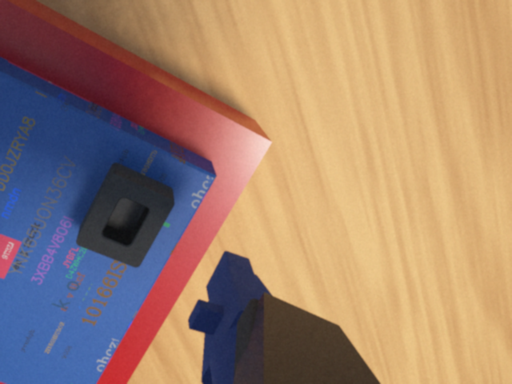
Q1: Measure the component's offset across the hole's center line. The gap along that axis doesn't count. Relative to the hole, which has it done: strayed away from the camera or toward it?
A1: away
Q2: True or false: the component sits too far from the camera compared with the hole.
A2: True
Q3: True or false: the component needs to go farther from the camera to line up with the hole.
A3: False
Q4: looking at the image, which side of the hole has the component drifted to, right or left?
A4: right
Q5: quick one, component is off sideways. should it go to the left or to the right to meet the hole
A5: to the left
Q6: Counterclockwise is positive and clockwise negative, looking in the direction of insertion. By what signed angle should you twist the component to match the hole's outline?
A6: -4°
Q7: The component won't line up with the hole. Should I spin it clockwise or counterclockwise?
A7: Spin it 4° clockwise.
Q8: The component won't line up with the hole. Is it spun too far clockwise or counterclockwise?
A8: It's spun 4° too far counterclockwise.
